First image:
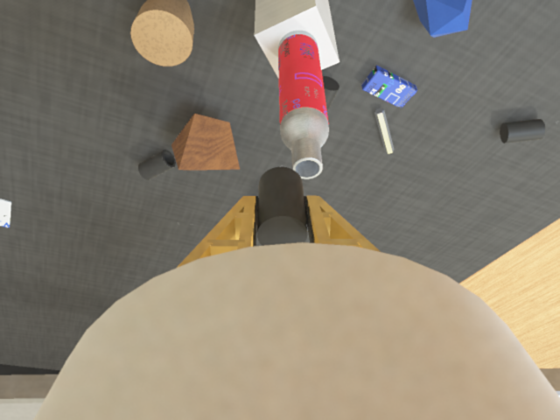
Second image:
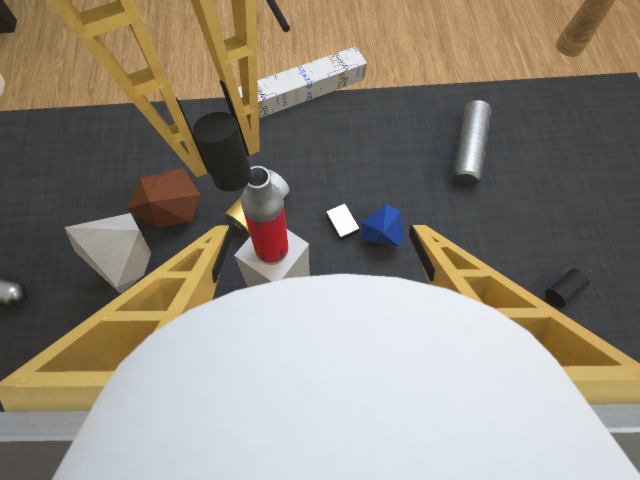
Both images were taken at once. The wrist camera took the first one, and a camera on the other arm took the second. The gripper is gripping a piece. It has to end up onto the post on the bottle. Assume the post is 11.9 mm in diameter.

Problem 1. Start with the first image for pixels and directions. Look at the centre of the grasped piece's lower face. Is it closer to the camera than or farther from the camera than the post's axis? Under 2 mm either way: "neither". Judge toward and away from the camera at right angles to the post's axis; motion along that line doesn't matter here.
neither
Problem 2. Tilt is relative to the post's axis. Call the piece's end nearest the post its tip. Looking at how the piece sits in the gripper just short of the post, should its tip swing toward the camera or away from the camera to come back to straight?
Its tip should swing 11° toward the camera.
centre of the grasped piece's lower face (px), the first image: (280, 184)
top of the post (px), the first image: (307, 169)
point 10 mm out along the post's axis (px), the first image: (309, 188)
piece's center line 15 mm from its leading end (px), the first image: (281, 209)
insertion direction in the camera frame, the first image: [-0.02, -0.78, 0.62]
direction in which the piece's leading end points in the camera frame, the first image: [-0.02, -0.64, 0.77]
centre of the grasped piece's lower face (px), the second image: (232, 177)
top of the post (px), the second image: (257, 176)
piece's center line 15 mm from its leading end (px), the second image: (223, 151)
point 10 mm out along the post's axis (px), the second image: (254, 164)
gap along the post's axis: 7.9 mm
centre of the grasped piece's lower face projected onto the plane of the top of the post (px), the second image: (235, 186)
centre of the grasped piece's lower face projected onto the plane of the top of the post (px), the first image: (280, 169)
